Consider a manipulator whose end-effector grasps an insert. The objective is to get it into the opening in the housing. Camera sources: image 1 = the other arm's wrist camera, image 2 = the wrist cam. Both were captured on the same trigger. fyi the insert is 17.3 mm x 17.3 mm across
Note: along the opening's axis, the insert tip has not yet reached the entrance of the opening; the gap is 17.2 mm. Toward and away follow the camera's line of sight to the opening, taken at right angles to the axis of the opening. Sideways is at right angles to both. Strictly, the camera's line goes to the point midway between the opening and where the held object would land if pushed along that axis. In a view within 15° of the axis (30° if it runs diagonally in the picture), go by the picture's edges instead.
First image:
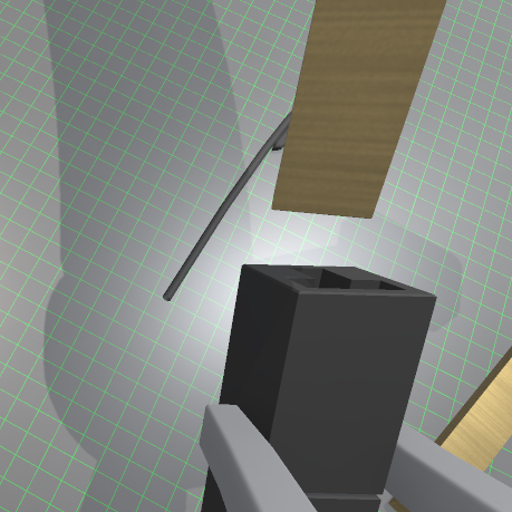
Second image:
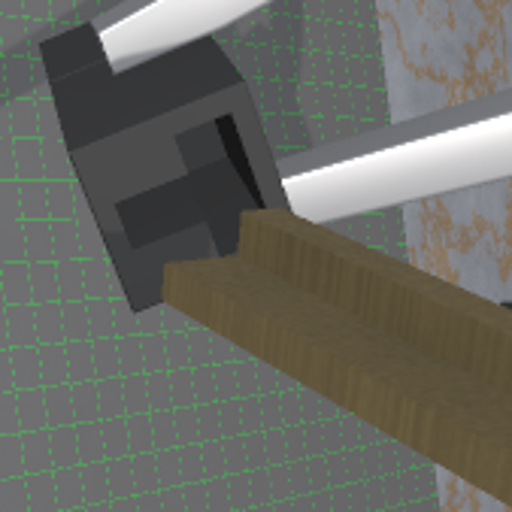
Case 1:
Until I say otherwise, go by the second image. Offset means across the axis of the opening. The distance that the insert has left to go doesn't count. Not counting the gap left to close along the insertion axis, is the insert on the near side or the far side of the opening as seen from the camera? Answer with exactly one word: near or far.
far
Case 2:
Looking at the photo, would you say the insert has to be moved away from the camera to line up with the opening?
No
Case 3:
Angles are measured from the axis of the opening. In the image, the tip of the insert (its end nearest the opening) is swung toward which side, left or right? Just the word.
left
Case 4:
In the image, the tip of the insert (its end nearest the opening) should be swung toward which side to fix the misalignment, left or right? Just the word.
right
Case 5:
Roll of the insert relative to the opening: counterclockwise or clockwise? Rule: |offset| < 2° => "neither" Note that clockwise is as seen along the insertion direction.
Clockwise
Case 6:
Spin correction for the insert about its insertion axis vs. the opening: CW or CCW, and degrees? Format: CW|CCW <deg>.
CCW 25
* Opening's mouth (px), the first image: (330, 277)
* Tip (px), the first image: (320, 194)
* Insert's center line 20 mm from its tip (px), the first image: (348, 94)
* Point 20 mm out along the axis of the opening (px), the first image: (350, 180)
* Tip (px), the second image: (217, 274)
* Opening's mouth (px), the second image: (188, 201)
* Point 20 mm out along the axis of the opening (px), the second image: (209, 245)
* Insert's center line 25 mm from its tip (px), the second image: (330, 334)
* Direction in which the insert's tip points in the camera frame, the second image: [-0.38, -0.33, 0.86]
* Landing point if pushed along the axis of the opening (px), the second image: (199, 234)
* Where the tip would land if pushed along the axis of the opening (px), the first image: (304, 276)
